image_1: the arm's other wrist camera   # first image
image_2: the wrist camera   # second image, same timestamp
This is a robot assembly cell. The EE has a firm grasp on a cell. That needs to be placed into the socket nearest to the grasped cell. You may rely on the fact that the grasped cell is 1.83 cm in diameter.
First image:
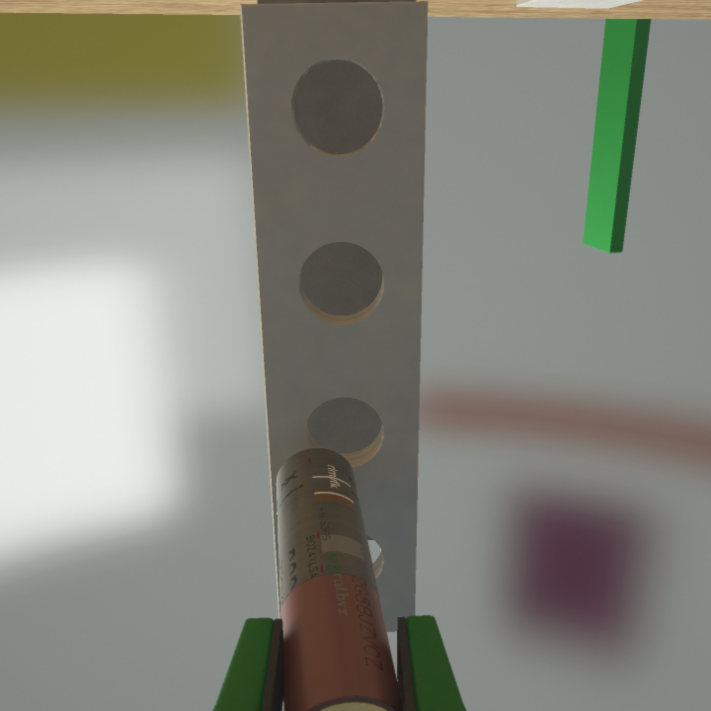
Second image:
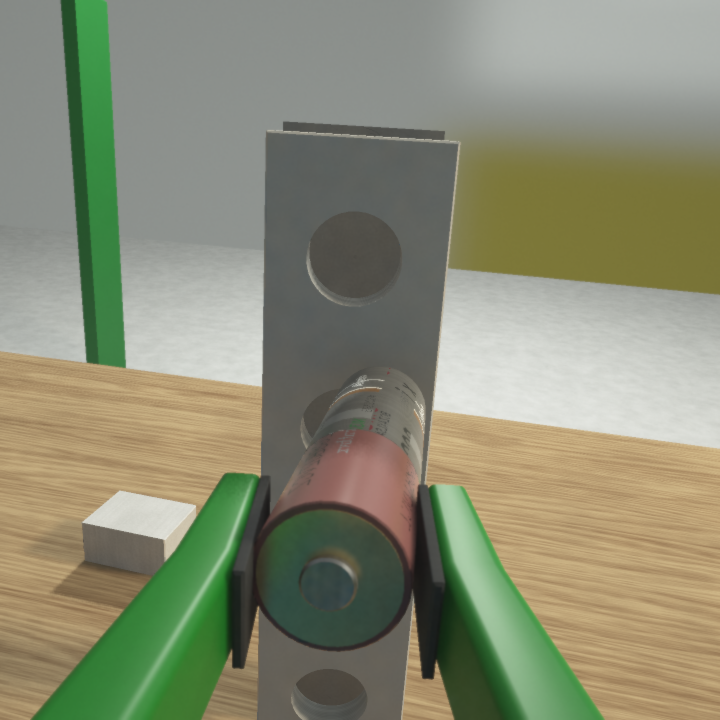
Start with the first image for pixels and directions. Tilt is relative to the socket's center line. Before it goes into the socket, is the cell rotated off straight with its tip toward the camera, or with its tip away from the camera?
It's rotated with its tip toward the camera.
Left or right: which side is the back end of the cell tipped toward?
Right
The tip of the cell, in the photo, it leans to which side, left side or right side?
left
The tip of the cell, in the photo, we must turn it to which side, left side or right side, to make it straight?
right
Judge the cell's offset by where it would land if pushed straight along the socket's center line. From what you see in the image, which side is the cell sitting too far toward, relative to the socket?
The left
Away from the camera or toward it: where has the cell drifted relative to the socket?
Away from it
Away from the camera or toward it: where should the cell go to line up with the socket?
Toward it
